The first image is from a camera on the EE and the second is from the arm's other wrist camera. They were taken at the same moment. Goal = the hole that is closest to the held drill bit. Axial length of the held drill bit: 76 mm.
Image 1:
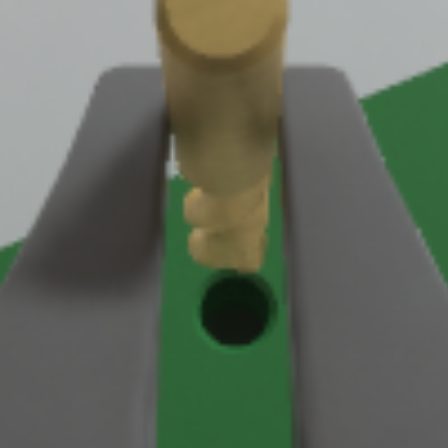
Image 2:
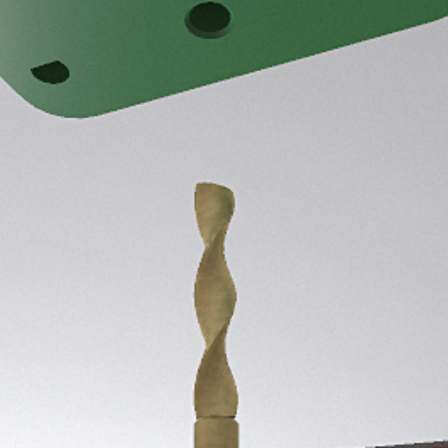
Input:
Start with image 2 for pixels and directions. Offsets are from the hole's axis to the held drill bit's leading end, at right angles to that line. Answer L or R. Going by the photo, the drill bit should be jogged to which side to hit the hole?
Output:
L
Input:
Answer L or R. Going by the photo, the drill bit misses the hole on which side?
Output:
R
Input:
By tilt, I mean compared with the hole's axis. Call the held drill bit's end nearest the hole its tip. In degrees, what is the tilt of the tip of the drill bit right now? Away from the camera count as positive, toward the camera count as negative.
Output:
+2°
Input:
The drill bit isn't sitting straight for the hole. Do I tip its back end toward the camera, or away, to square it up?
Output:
Away
